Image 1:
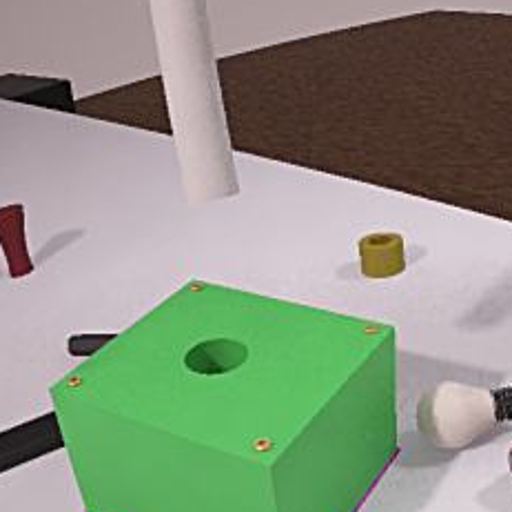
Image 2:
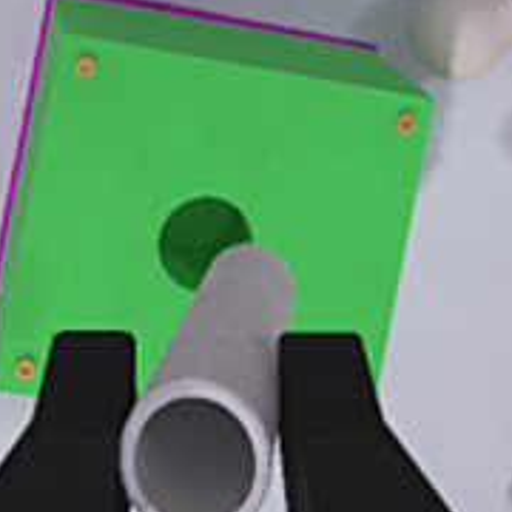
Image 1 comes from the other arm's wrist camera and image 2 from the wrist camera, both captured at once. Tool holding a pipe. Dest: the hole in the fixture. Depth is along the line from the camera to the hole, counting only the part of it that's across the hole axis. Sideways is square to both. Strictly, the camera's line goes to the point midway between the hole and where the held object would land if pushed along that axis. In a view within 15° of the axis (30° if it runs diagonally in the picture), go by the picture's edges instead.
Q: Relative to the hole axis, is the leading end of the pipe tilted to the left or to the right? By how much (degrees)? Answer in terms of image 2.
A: right, 7°

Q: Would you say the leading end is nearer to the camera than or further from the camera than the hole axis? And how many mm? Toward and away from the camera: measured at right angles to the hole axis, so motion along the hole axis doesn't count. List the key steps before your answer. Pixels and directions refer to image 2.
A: Image 2: leading end at (249, 290), hole at (205, 244)
Image 1: leading end at (213, 198), hole at (216, 356)
Let g be the gap along the axis, d the offset away from image 2's camera, and s the offset to the right in image 2
s ≈ 3.9 mm
In image 2 it looks 9.3 mm out along the axis: 0.37 g + 0.93 d - 0.02 s = 9.3
In image 1 it looks 42.2 mm out along the axis: 0.85 g - 0.52 d - 0.05 s = 42.2
Solving: g = 45.1 mm, d = -7.8 mm
Answer: nearer, 7.8 mm

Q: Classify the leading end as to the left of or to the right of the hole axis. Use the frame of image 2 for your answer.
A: right

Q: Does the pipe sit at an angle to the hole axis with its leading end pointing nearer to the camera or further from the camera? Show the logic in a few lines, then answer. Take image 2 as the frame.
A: Leading end at (249, 290)
50 mm back along its center line: (227, 360)
If it were straight, that would be at (319, 445)
The difference has a component of 106.8 px nearer to the camera
At about 7.65 px/mm, that's 106.8 / 7.65 = 14.0 mm
Its rear end leans asin(14.0 / 50) = 16° that way, so its leading end points further from the camera
Answer: further
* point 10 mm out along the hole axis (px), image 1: (212, 326)
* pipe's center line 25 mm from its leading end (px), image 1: (195, 107)
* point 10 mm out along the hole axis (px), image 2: (213, 263)
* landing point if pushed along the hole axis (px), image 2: (208, 201)
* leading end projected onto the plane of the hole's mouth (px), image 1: (229, 340)

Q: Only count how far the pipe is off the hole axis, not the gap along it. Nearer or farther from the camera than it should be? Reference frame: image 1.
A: farther

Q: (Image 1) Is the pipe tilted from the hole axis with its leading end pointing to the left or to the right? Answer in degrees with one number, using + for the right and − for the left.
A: 6

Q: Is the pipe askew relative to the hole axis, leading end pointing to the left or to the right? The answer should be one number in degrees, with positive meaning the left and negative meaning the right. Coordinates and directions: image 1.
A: -6
